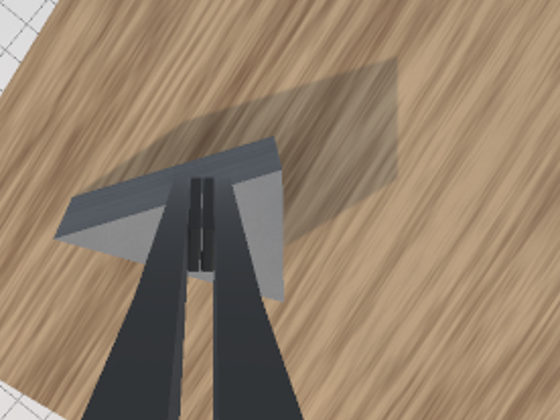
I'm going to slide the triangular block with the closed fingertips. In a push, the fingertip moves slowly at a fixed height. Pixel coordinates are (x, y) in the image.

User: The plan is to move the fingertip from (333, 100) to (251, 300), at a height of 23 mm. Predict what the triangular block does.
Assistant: It slides, and turns clockwise by about 15° (seen from above).
